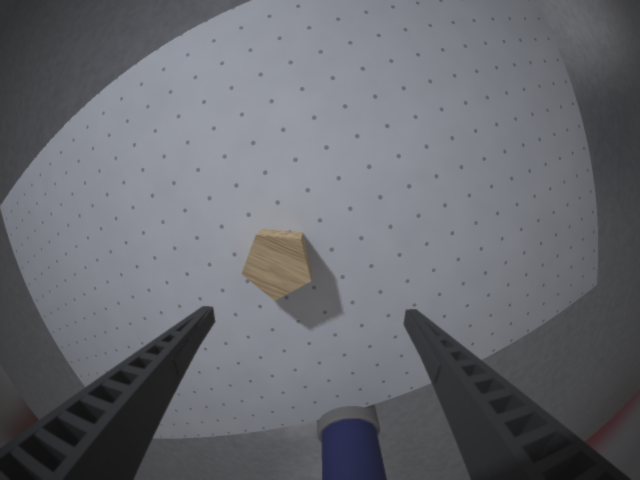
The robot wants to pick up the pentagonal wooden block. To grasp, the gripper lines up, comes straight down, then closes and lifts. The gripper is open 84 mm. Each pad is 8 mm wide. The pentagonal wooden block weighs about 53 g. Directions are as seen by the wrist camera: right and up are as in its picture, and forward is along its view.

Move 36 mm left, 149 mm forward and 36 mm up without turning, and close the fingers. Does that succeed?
Yes.
